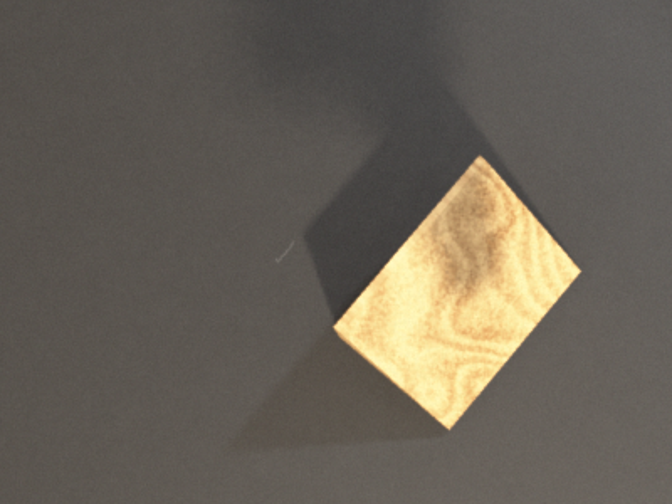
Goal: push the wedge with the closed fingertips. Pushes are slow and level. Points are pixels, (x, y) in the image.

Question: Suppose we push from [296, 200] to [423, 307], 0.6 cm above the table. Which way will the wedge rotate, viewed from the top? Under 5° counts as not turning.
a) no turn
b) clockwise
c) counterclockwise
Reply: c
